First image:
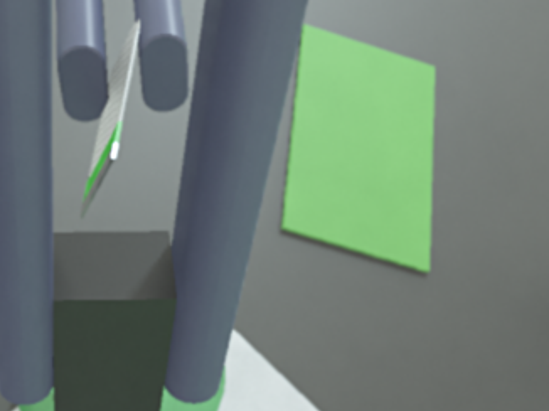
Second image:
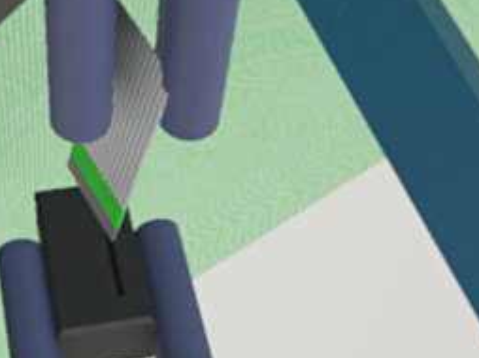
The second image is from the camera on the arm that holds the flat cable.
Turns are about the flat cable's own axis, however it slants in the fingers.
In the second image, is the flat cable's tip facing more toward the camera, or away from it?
Away
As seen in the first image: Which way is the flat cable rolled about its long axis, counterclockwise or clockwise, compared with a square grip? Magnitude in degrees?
Clockwise, 27 deg
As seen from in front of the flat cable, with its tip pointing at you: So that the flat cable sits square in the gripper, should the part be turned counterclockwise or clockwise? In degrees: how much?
Counterclockwise, 27 deg
